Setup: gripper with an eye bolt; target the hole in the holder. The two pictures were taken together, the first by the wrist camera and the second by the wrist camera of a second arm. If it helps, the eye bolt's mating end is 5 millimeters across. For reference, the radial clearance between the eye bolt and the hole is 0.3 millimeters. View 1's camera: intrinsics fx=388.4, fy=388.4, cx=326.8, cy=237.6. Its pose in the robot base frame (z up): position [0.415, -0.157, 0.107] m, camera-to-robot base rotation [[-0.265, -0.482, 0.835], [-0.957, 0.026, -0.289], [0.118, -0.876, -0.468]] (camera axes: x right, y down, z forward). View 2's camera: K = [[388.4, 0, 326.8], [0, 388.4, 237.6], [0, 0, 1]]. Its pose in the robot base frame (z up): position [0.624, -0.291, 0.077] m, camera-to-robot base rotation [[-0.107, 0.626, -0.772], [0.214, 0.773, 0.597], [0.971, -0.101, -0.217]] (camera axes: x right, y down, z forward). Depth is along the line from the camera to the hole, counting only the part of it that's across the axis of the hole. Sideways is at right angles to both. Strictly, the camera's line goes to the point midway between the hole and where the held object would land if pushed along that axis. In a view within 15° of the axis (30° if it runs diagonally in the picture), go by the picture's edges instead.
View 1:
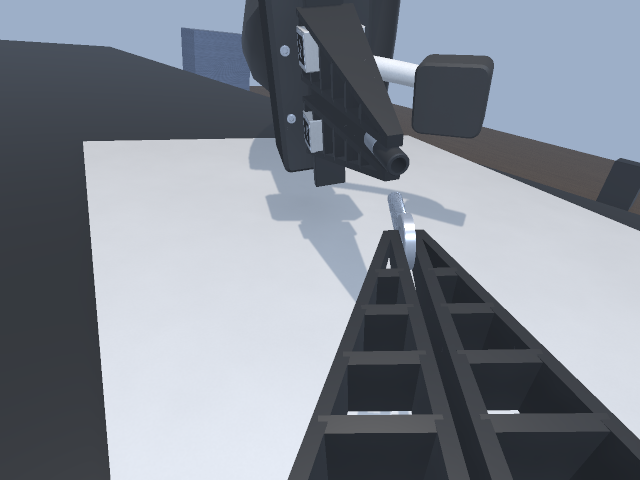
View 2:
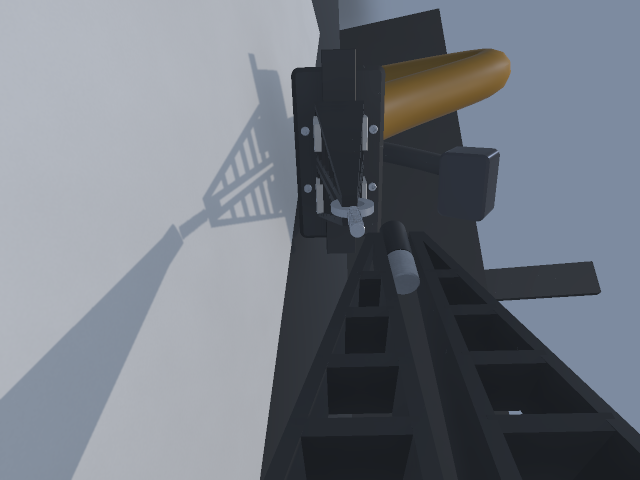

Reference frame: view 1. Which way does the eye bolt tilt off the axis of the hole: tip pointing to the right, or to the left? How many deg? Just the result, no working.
12.3° right
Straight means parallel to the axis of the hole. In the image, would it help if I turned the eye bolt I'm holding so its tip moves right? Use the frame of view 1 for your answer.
No
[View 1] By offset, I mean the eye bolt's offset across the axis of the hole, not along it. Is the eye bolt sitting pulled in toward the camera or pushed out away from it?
Pushed out away from the camera, 7.4 mm.
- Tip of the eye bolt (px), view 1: [394, 197]
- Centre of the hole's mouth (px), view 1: [398, 165]
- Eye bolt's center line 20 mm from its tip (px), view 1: [403, 233]
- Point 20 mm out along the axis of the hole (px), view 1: [426, 195]
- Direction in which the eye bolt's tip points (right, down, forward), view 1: [0.01, -0.61, 0.79]
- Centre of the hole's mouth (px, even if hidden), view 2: [392, 230]
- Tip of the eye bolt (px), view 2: [357, 230]
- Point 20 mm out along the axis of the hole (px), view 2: [384, 196]
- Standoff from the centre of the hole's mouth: 2.5 mm
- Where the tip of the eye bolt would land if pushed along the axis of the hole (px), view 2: [358, 235]
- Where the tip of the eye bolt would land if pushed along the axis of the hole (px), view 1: [391, 193]
